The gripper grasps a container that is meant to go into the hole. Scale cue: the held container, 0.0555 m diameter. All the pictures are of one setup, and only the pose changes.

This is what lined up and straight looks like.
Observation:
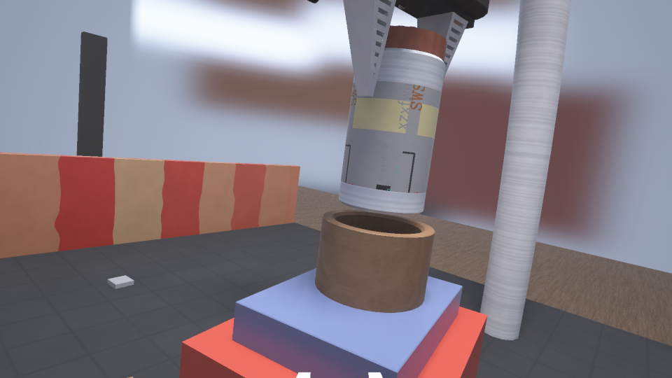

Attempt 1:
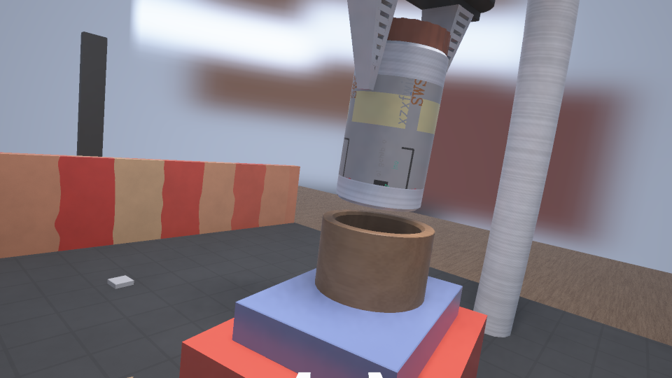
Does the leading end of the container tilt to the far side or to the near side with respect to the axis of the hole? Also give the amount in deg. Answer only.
Far side, 2°
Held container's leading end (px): [377, 201]
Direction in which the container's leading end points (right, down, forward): [-0.15, 0.98, 0.16]

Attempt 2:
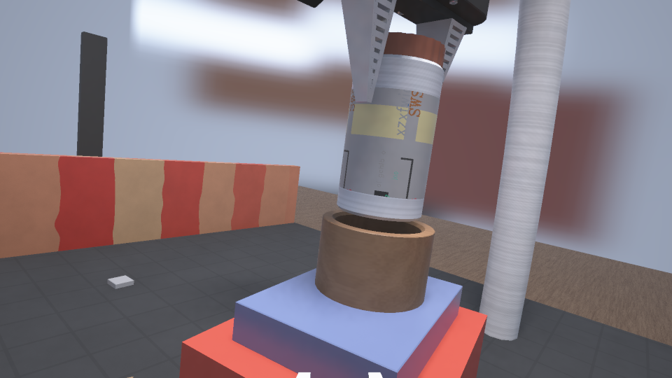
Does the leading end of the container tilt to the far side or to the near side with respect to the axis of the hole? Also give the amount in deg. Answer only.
0°
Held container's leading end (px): [378, 212]
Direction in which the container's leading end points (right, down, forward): [-0.13, 0.98, 0.12]

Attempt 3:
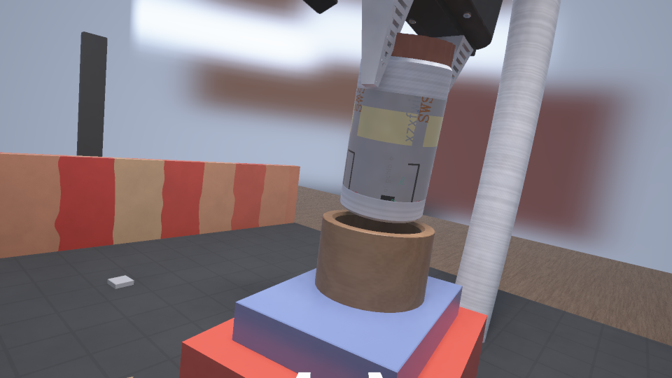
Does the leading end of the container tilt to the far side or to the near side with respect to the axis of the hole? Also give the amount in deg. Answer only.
Far side, 8°
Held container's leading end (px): [380, 208]
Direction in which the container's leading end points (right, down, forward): [-0.14, 0.96, 0.26]

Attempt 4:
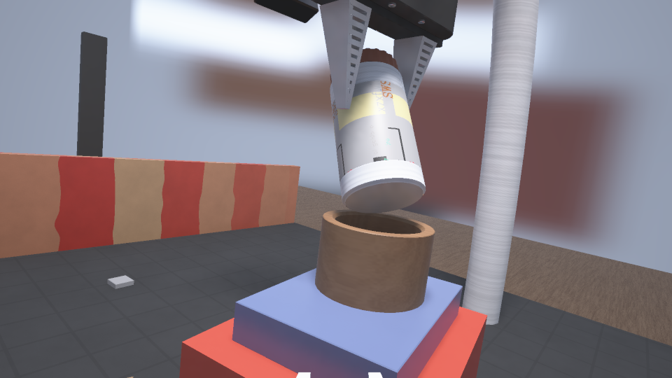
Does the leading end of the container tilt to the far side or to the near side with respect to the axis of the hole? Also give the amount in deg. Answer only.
Near side, 30°
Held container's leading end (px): [383, 199]
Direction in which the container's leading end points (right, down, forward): [0.09, 0.91, -0.41]

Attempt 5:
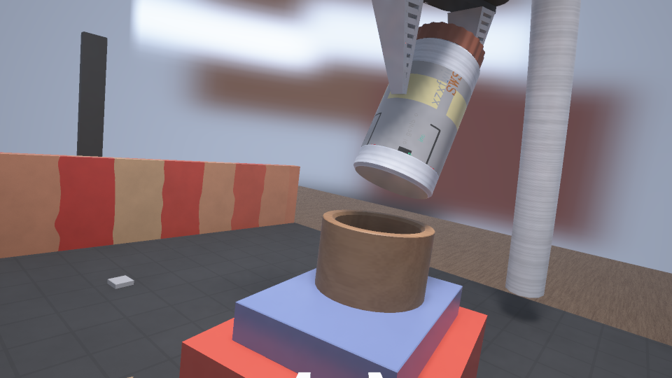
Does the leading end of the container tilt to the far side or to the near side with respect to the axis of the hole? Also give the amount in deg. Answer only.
Near side, 18°
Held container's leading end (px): [390, 183]
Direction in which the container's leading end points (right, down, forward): [-0.40, 0.90, -0.15]

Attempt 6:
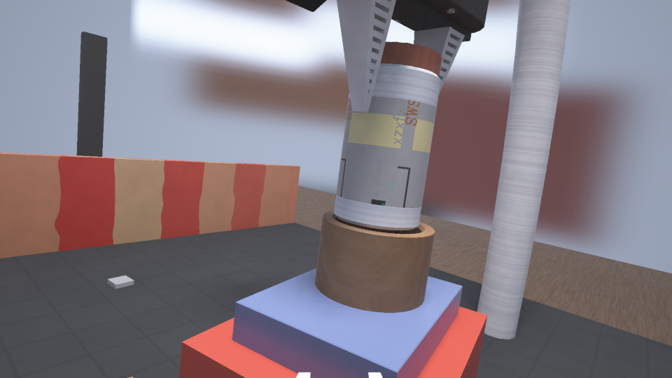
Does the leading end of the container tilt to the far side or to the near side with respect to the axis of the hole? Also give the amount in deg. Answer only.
Near side, 1°
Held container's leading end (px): [375, 220]
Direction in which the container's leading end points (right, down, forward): [-0.13, 0.99, 0.10]
